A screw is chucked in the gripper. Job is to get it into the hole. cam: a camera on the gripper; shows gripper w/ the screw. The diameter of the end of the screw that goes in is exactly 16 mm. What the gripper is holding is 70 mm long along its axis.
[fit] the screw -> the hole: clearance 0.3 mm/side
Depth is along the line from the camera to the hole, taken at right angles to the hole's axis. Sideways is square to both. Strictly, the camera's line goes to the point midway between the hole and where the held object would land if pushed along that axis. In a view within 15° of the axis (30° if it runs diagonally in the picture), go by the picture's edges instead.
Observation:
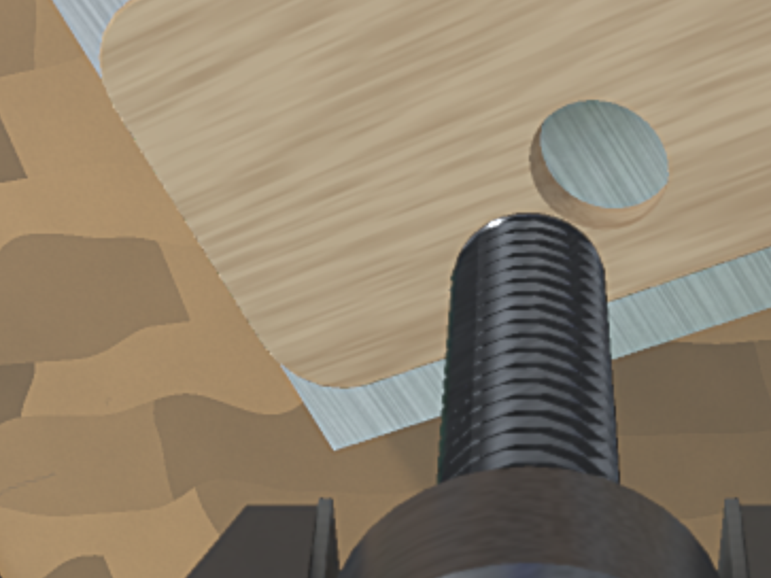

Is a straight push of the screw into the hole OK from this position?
Not yet. Swing the screw's rear end 12 deg left and 6 deg farther from the camera, pivoting on its leading end. Shift the screw 1.5 mm right and 3.2 mm farther from the camera. Then guide it straight in.
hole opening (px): (598,166)
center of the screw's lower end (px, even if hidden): (528,278)
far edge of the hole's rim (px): (571,222)
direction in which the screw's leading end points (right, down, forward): [0.00, -0.54, 0.84]
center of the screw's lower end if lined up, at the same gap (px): (530,309)
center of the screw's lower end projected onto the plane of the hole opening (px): (597,138)
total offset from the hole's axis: 3.5 mm
